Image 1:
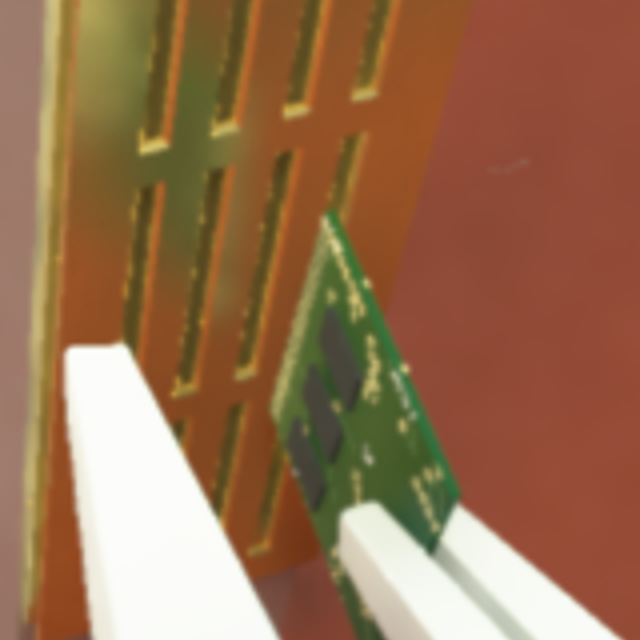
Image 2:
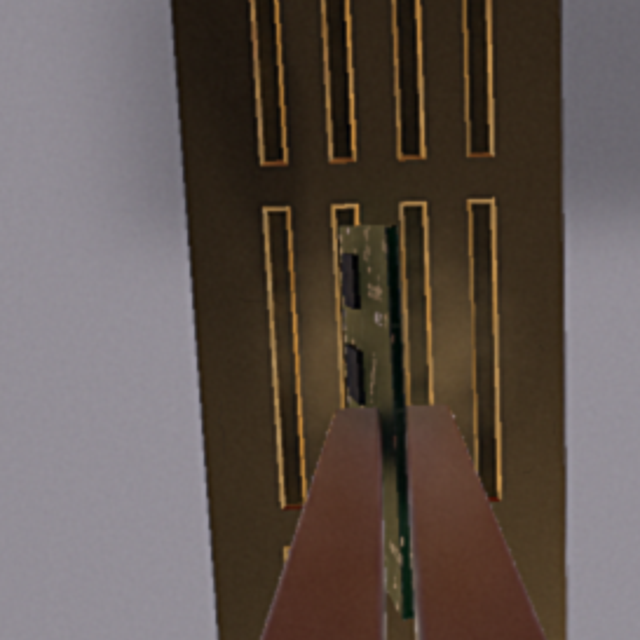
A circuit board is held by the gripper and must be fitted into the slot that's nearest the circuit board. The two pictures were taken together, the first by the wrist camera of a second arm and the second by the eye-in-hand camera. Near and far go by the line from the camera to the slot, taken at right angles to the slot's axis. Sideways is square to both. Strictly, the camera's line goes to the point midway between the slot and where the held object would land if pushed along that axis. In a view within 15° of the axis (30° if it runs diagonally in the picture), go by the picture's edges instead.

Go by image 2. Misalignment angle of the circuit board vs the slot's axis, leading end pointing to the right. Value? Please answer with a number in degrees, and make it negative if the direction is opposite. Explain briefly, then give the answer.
Leading end at (351, 379)
50 mm back along its center line: (399, 426)
If it were straight, that would be at (342, 456)
The difference has a component of 57.1 px to the right
At about 7.93 px/mm, that's 57.1 / 7.93 = 7.2 mm
Its rear end leans asin(7.2 / 50) = 8° that way, so its leading end points to the left
So: -8

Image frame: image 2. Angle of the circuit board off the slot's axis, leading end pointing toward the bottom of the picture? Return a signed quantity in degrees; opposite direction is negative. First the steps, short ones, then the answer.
Leading end at (351, 379)
50 mm back along its center line: (399, 426)
If it were straight, that would be at (342, 456)
The difference has a component of 28.6 px toward the top of the picture
At about 7.7 px/mm, that's 28.6 / 7.7 = 3.7 mm
Its rear end leans asin(3.7 / 50) = 4° that way, so its leading end points toward the bottom of the picture
So: 4

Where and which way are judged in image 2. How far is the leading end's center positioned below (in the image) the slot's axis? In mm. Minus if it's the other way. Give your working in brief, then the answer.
Leading end at (351, 379), slot at (352, 359)
Gap along the axis ≈ 11.6 mm
Pushed straight in, it lands at (352, 366)
Its miss has a component of 7.3 px toward the bottom of the picture
Scale that way ≈ 5.69 px/mm
Offset = 7.3 / 5.69 = 1.3 mm
So: 1.3
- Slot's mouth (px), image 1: (266, 272)
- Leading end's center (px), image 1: (299, 316)
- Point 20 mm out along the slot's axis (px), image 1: (323, 358)
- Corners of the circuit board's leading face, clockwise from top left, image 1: (323, 212), (334, 211), (278, 405), (269, 407)
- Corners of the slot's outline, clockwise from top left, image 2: (335, 208), (354, 207), (368, 503), (349, 503)
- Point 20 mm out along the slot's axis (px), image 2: (349, 382)
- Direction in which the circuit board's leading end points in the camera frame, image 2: [-0.16, -0.14, 0.98]
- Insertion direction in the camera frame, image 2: [-0.01, -0.22, 0.98]
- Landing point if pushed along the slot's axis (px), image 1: (266, 266)
